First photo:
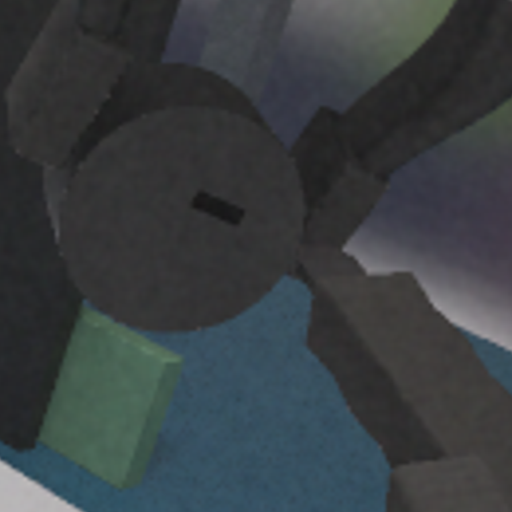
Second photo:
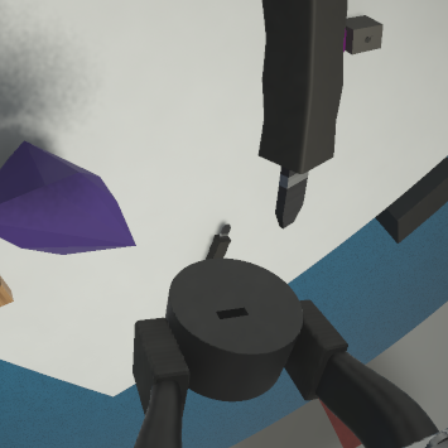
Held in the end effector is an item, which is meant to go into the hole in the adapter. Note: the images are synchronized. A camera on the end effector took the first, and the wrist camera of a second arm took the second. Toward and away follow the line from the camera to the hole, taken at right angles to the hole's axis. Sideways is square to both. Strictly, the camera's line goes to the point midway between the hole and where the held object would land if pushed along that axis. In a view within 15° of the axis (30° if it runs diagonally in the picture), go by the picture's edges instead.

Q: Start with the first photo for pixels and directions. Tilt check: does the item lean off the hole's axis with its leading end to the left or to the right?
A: Left
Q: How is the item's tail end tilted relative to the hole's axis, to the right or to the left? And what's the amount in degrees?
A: Right, 3 degrees
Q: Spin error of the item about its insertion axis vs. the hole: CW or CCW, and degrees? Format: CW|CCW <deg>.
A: CCW 24
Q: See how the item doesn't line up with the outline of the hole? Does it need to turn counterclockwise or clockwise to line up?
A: clockwise
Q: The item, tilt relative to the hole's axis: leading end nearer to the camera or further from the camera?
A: Nearer
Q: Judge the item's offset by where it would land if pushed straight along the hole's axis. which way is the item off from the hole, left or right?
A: right
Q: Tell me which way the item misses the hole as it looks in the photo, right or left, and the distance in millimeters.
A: Right, 7.5 millimeters
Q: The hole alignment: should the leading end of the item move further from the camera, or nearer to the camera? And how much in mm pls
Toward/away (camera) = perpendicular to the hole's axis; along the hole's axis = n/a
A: Further, 5.3 mm
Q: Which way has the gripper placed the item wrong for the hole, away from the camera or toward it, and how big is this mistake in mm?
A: Toward the camera, 5.3 mm.
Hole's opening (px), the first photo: (218, 208)
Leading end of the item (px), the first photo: (313, 249)
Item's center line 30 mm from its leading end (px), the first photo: (428, 401)
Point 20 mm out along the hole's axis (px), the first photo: (256, 278)
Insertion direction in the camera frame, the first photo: [-0.09, -0.54, 0.84]
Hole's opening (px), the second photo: (232, 313)
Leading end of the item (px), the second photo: (286, 224)
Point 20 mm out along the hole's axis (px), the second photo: (251, 240)
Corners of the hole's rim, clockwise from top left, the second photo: (215, 311), (244, 307), (248, 315), (219, 319)
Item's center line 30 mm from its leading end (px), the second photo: (305, 50)
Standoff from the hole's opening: 29.5 mm
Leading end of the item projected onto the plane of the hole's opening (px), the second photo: (250, 342)
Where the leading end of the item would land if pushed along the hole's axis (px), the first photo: (248, 149)
